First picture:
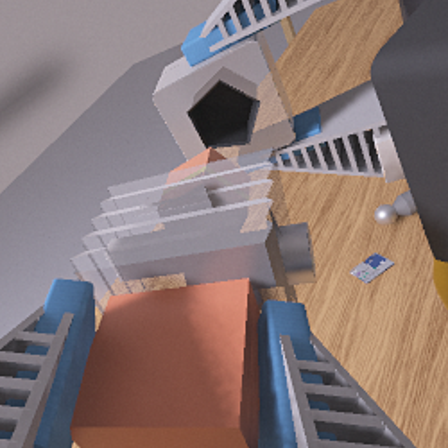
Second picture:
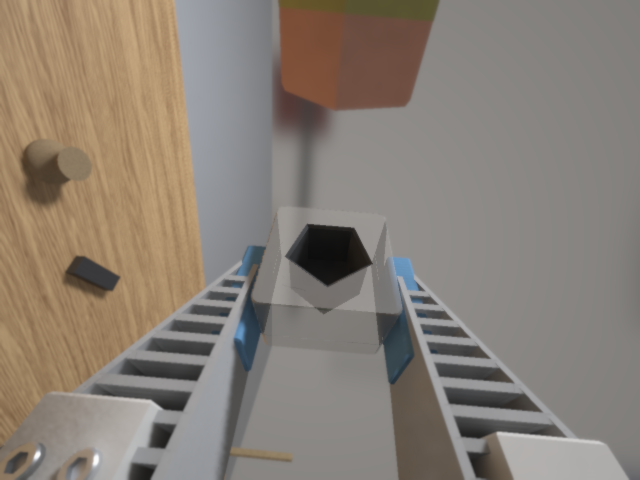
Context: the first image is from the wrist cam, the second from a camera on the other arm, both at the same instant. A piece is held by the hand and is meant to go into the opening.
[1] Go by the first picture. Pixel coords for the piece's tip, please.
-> (209, 183)
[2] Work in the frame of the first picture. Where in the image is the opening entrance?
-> (224, 118)
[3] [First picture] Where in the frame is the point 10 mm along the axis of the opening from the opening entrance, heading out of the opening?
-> (222, 131)
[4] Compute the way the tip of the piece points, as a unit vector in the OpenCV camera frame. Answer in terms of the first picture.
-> [0.19, -0.68, 0.71]
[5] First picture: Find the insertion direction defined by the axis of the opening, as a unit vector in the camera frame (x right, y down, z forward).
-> [0.16, -0.68, 0.72]
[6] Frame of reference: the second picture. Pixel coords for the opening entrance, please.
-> (329, 249)
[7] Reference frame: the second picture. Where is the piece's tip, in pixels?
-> (346, 94)
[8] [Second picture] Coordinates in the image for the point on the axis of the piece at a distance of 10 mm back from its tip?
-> (354, 25)
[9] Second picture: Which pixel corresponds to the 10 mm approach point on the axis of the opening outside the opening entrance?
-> (331, 225)
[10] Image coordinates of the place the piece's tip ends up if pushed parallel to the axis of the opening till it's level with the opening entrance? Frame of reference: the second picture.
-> (329, 244)
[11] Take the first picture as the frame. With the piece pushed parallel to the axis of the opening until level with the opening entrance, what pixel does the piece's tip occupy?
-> (218, 121)
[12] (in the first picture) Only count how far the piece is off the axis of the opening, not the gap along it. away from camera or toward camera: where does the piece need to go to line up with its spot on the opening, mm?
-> toward camera, 1 mm
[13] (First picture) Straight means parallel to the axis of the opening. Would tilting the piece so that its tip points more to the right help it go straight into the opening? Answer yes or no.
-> no
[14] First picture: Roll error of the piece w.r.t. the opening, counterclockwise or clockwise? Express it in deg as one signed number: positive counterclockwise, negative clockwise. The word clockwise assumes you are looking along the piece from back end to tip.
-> -9
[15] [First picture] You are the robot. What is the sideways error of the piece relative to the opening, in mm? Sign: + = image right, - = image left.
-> -2 mm
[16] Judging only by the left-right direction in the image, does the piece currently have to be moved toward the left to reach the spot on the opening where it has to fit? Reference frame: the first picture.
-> No
